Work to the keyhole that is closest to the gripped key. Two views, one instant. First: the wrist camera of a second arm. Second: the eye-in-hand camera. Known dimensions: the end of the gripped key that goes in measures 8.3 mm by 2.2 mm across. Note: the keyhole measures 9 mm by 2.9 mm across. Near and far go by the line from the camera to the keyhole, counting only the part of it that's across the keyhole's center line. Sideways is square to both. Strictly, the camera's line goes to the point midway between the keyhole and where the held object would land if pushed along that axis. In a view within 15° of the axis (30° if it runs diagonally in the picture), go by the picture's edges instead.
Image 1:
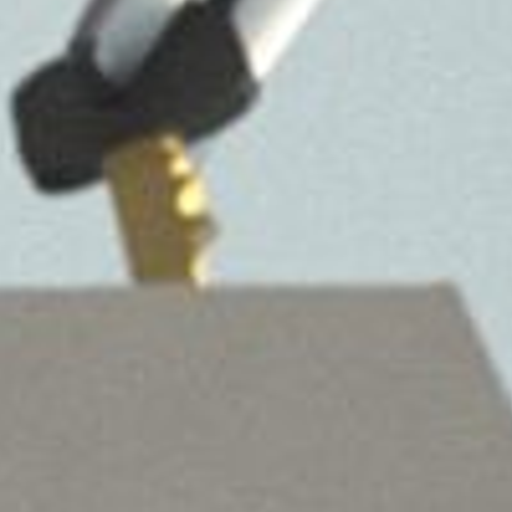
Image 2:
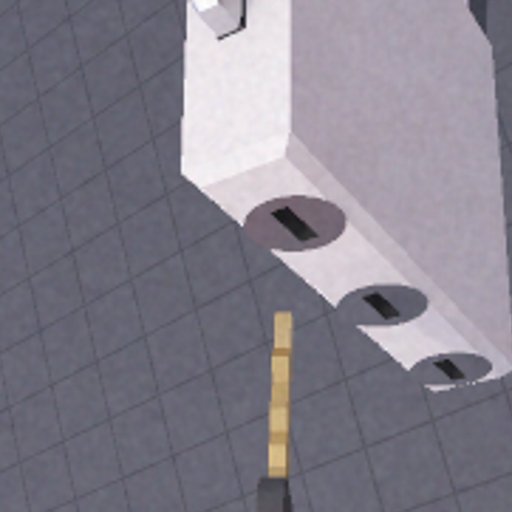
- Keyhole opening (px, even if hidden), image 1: (216, 362)
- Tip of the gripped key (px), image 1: (185, 287)
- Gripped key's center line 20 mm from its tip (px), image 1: (153, 175)
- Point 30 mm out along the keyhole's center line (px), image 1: (163, 171)
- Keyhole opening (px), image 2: (294, 224)
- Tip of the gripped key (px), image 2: (283, 316)
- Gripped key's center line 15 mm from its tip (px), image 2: (280, 419)
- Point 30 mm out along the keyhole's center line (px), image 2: (295, 424)
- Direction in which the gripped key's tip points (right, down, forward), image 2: [0.06, -0.95, 0.31]
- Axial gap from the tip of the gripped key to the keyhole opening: 14 mm
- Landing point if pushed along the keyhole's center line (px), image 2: (284, 229)
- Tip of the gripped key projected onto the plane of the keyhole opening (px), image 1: (211, 381)

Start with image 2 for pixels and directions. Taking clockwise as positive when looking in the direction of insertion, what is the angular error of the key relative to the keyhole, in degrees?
26.4°

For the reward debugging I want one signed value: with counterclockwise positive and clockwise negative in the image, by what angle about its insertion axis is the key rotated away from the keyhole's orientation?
-26.4°

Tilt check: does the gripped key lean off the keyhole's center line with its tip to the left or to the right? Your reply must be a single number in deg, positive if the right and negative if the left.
1.7

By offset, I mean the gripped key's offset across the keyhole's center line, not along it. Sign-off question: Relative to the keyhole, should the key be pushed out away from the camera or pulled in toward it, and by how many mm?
In toward the camera, 1 mm

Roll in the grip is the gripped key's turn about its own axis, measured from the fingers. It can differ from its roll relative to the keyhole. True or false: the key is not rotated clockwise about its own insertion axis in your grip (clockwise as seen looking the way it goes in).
True

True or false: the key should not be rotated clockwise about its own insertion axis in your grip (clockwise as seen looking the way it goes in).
False
